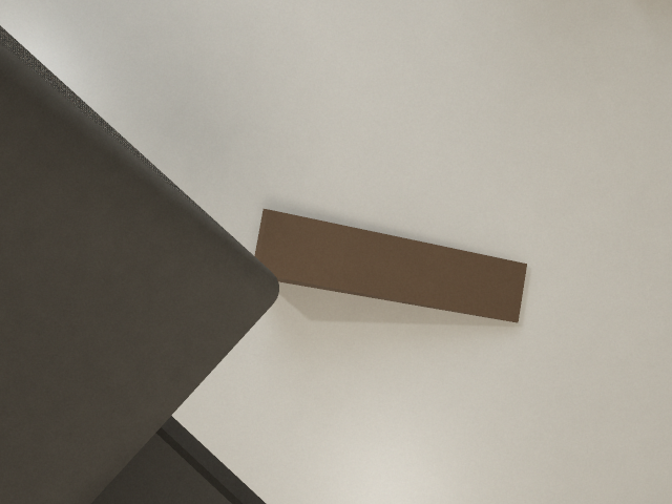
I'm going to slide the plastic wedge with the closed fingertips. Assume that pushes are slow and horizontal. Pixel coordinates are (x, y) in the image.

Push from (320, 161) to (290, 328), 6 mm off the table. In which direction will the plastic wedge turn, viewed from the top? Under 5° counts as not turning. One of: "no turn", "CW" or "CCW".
CCW
